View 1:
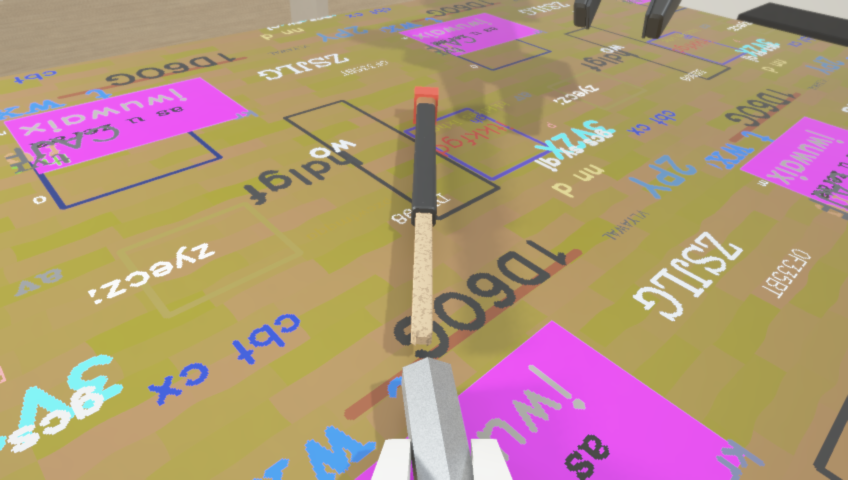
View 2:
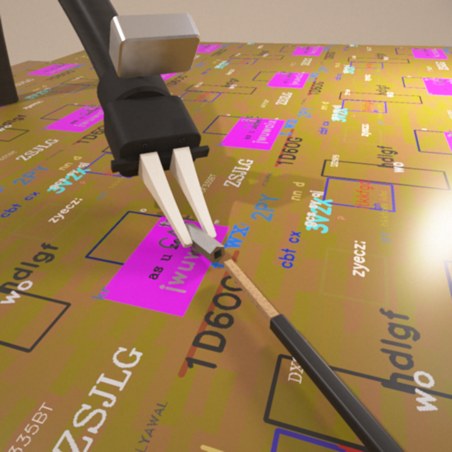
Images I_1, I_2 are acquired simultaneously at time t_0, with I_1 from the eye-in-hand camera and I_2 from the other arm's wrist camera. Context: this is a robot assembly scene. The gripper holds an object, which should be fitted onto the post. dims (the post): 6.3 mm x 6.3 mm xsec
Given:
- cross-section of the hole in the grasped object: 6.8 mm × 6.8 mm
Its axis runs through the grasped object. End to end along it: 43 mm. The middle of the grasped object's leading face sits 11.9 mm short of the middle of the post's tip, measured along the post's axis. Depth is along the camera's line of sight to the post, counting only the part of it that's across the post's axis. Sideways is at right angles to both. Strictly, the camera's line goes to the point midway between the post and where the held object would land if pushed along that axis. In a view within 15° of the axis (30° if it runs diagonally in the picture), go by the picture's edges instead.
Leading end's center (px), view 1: [425, 373]
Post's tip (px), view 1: [421, 340]
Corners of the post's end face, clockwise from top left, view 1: [413, 334], [430, 335], [429, 346], [412, 345]
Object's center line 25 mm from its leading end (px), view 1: [440, 457]
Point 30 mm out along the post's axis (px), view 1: [419, 430]
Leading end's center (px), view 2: [217, 254]
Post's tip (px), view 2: [226, 262]
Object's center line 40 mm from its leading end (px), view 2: [189, 232]
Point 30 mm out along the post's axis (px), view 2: [208, 241]
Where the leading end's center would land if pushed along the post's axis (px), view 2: [225, 263]
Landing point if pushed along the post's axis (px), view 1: [425, 341]
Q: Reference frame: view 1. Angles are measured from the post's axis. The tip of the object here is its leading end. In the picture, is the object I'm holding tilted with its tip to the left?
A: Yes
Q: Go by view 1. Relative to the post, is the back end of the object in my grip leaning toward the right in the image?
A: Yes
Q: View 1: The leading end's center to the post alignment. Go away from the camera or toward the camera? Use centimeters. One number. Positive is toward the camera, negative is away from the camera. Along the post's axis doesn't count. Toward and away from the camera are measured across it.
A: 0.01
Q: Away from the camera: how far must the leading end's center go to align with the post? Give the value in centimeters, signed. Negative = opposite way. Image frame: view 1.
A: -0.01
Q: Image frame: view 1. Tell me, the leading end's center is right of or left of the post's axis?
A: Right
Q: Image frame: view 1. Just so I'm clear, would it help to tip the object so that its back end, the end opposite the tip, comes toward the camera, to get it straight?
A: Yes
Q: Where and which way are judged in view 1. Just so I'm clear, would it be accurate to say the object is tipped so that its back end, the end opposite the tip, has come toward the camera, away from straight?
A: No
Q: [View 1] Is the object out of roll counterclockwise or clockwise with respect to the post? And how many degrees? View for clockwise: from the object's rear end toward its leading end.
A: Clockwise, 1°
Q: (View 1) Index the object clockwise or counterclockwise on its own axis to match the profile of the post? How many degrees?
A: Counterclockwise, 1°
